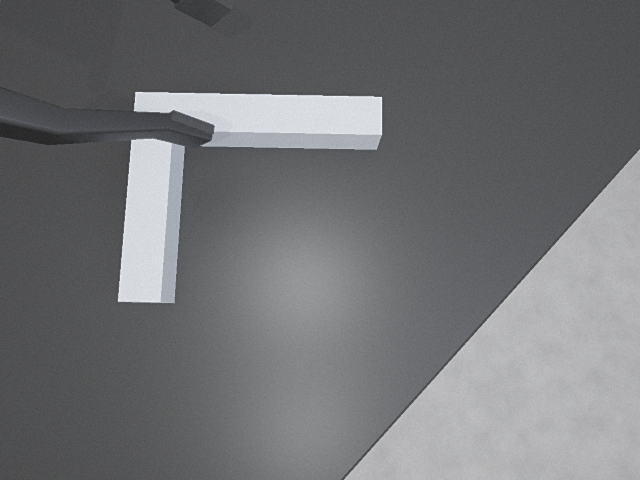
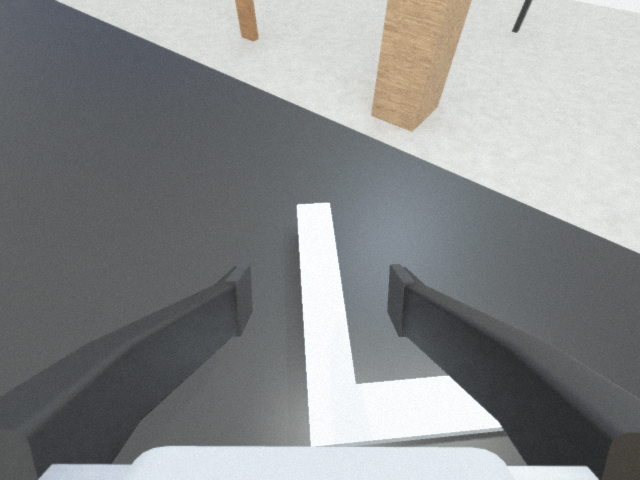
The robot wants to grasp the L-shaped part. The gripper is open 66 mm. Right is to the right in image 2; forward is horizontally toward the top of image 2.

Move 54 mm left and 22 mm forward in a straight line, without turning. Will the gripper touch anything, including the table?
No
